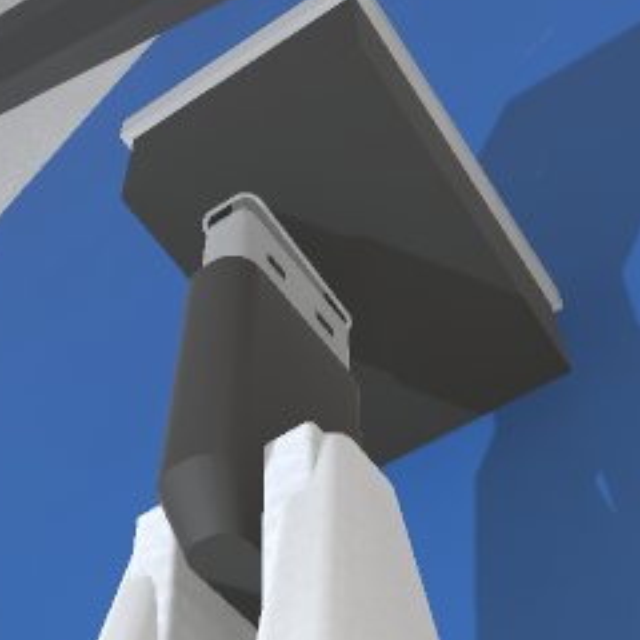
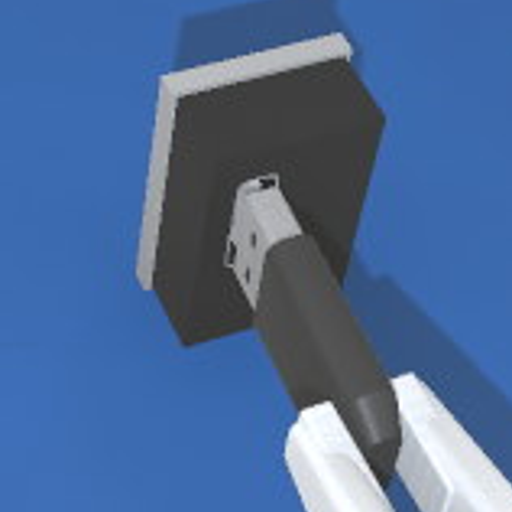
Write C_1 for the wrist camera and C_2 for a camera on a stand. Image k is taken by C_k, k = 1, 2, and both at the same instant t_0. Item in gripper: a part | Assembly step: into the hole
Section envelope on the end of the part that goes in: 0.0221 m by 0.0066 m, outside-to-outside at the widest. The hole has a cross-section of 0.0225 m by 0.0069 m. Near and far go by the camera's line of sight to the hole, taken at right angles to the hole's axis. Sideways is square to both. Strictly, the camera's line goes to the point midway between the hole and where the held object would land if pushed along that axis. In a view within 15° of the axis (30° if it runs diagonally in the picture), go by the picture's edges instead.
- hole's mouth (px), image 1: [279, 275]
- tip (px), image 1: [279, 283]
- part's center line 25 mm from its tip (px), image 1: [272, 415]
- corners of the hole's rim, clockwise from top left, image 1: [201, 221], [249, 192], [352, 325], [306, 350]
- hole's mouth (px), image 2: [251, 221]
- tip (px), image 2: [255, 229]
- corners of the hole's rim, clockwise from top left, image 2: [241, 184], [277, 174], [260, 256], [226, 266]
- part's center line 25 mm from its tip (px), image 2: [313, 342]
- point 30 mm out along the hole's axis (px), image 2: [327, 354]
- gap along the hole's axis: 1.8 mm
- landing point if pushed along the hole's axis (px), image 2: [251, 221]
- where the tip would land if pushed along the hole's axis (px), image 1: [279, 275]
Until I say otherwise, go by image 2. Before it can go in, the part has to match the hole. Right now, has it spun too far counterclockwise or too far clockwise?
counterclockwise
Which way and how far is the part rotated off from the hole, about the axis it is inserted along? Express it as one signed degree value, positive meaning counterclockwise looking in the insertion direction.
+2°
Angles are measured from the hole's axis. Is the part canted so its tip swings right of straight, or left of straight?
Right
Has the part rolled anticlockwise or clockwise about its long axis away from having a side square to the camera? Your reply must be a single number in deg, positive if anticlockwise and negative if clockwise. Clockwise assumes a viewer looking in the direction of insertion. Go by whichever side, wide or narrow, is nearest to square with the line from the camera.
-22
